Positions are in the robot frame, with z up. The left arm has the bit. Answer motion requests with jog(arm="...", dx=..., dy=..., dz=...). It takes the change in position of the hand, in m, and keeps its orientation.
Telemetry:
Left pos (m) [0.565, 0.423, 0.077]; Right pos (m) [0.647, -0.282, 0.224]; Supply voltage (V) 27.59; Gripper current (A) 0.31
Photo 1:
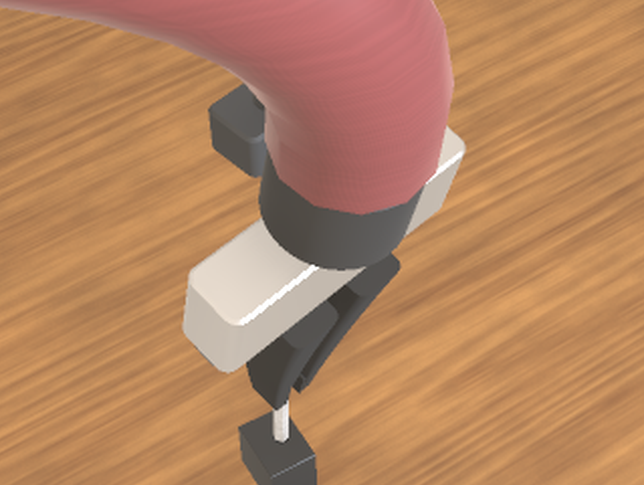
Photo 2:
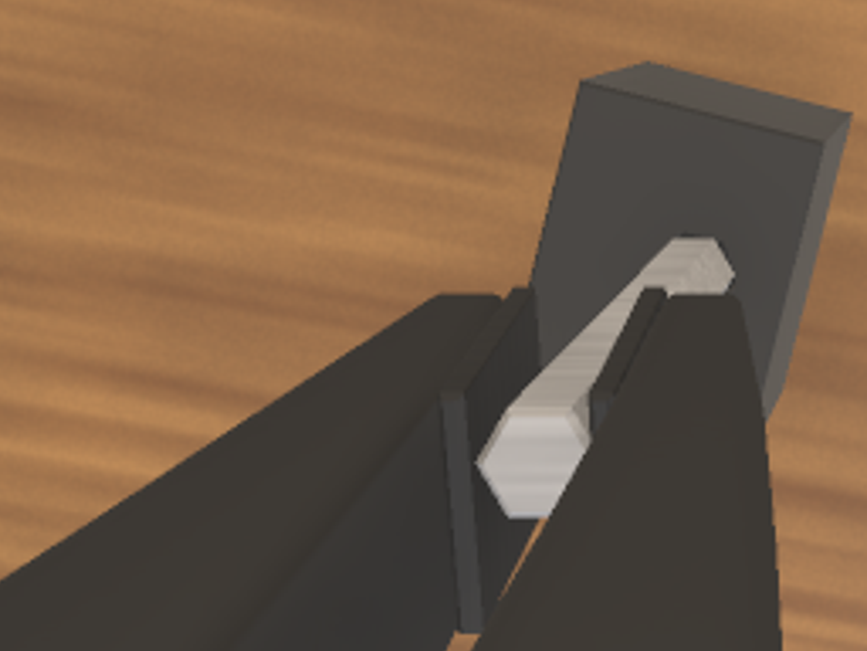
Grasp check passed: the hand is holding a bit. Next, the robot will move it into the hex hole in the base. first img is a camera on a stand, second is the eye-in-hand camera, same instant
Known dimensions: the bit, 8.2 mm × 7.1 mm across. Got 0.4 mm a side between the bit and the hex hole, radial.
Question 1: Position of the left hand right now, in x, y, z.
[0.565, 0.423, 0.077]
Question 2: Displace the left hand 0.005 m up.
jog(arm="left", dx=0.000, dy=0.000, dz=0.005)
